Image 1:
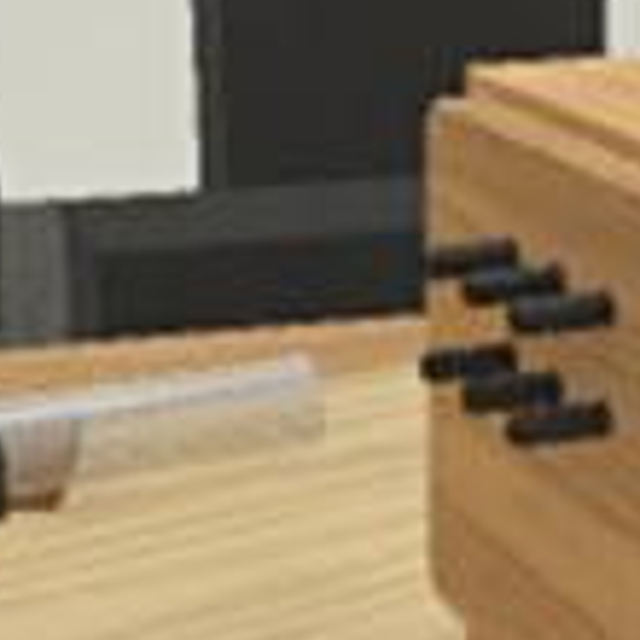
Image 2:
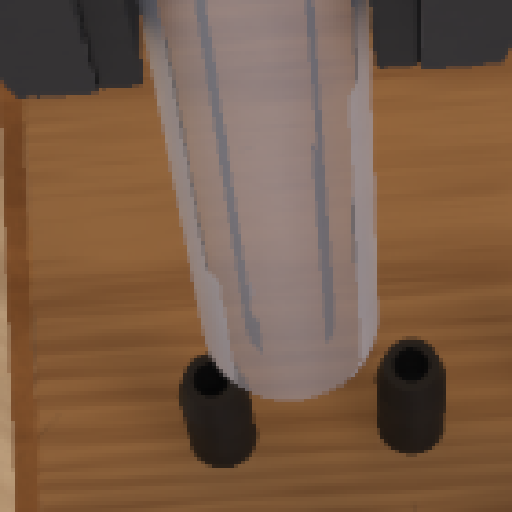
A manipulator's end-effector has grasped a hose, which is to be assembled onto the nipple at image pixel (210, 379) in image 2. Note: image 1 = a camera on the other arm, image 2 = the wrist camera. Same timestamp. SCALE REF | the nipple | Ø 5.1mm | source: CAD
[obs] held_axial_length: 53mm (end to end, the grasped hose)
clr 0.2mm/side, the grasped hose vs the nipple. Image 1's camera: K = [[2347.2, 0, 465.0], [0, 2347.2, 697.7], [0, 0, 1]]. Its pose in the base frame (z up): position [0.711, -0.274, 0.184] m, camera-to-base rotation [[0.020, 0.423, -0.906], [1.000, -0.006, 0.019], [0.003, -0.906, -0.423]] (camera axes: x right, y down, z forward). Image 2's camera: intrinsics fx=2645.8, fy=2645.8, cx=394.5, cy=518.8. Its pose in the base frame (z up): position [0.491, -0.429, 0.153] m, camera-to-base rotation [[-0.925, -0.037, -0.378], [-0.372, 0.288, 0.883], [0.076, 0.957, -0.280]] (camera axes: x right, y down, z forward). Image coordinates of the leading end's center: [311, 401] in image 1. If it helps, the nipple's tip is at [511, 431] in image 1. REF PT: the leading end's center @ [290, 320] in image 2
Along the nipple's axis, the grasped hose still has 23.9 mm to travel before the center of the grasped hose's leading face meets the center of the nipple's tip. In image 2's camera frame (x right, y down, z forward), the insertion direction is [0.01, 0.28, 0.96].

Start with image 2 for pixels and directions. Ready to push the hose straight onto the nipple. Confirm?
Not yet. Move the hose 6 mm to the left and 6 mm further from the camera. Then slide it straight on.
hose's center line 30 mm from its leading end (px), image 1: [71, 438]
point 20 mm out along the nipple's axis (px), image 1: [360, 451]
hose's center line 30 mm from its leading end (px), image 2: [264, 95]
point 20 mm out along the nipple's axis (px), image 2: [188, 275]
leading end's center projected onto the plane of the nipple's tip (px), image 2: [305, 440]
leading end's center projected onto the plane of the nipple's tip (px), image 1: [490, 378]
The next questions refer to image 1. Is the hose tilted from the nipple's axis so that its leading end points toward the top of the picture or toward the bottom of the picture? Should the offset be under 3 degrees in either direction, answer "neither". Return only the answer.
neither
